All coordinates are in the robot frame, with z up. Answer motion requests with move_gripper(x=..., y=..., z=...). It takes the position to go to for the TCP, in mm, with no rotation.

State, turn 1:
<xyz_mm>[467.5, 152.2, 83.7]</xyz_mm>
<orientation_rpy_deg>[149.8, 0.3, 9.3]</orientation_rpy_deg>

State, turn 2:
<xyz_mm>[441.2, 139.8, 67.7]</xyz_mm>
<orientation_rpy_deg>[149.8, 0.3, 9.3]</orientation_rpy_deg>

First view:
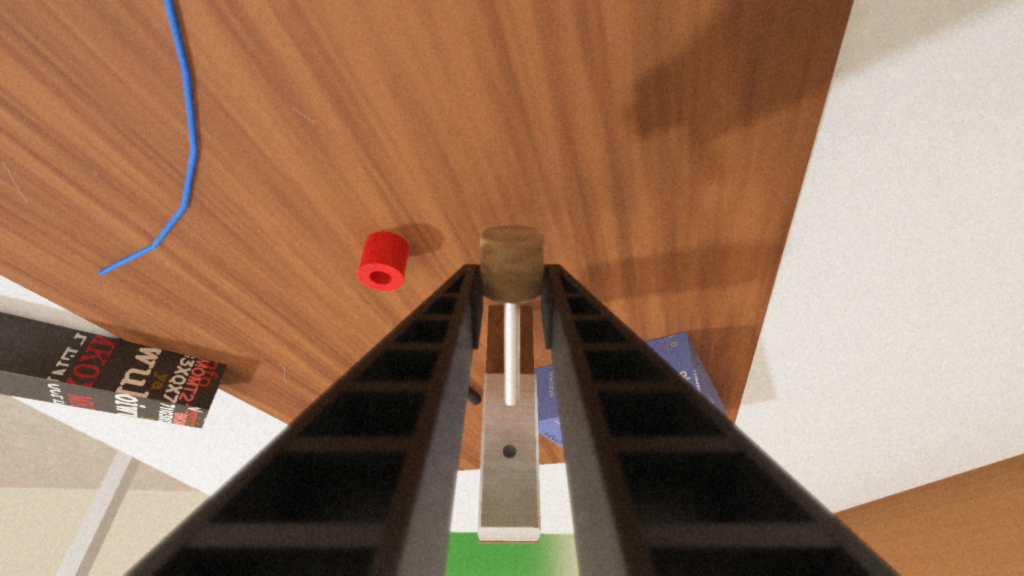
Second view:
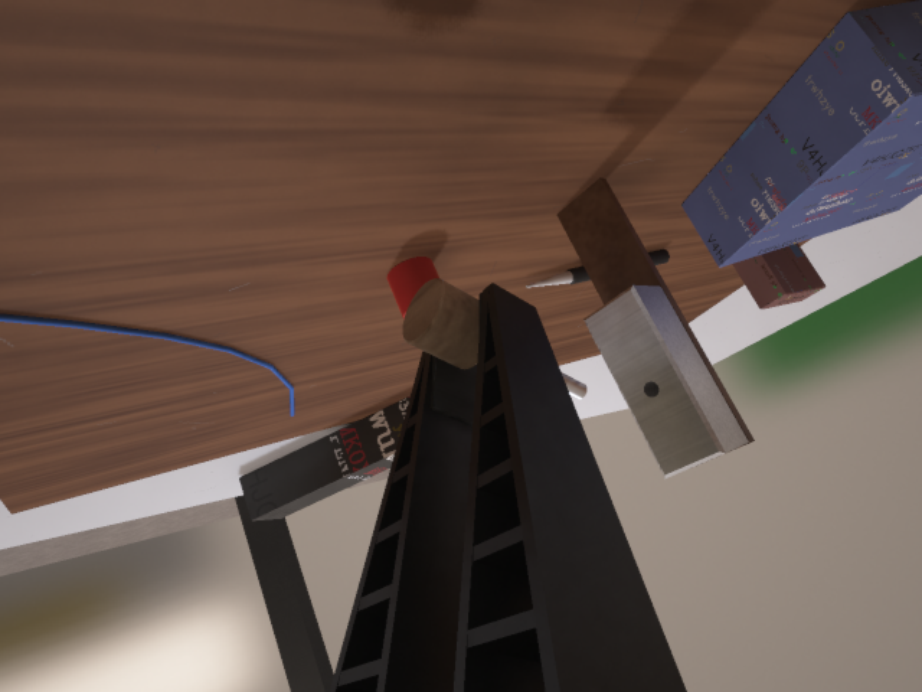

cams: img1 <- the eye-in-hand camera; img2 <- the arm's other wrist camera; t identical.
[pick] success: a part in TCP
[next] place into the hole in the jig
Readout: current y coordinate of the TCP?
139.8

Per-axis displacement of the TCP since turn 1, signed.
[-26.3, -12.4, -16.0]
